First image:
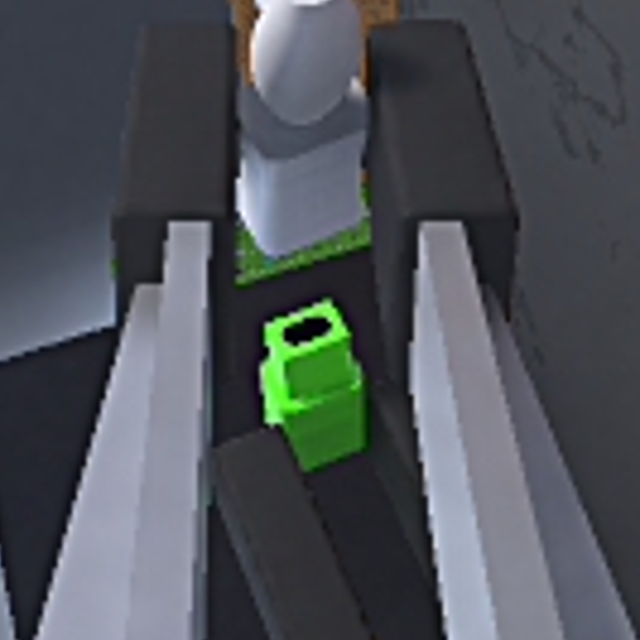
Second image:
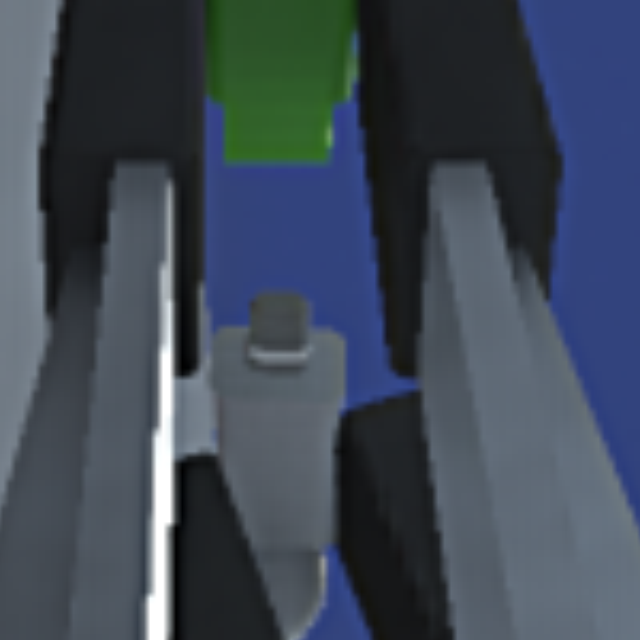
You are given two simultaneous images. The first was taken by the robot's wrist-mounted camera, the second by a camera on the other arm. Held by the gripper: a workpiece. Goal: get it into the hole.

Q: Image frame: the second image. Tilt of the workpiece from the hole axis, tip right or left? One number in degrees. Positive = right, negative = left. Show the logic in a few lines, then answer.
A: Tip at (279, 299)
30 mm back along its center line: (273, 522)
If it were straight, that would be at (273, 467)
The difference has a component of 1.8 px right
At about 9.55 px/mm, that's 1.8 / 9.55 = 0.2 mm
Its rear end leans asin(0.2 / 30) = 0° that way
Answer: 0
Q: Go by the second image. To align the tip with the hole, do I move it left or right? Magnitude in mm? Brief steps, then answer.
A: Tip at (279, 299), hole at (275, 137)
Gap along the axis ≈ 20.9 mm
Pushed straight in, it lands at (284, 158)
Its miss has a component of 9.4 px right
Scale that way ≈ 11.4 px/mm
Offset = 9.4 / 11.4 = 0.8 mm
Answer: 0.8 mm left
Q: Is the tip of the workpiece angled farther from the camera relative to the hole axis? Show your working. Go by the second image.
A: Tip at (279, 299)
30 mm back along its center line: (273, 522)
If it were straight, that would be at (273, 467)
The difference has a component of 59.1 px closer to the camera
At about 8.55 px/mm, that's 59.1 / 8.55 = 6.9 mm
Its rear end leans asin(6.9 / 30) = 13° that way, so its tip points farther from the camera
Answer: yes
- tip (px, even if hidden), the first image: (297, 238)
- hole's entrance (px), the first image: (306, 330)
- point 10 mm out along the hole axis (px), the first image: (301, 281)
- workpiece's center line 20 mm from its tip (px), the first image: (301, 148)
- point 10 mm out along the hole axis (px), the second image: (273, 207)
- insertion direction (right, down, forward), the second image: [-0.01, -0.71, -0.70]
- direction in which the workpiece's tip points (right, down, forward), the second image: [-0.01, -0.86, -0.52]
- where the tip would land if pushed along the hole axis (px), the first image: (308, 345)
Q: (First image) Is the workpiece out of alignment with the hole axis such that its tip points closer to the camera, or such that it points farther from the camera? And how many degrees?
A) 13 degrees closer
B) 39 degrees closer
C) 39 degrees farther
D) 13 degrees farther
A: D
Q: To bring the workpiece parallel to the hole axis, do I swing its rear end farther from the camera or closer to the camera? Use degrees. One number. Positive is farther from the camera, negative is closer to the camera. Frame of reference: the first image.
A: 13
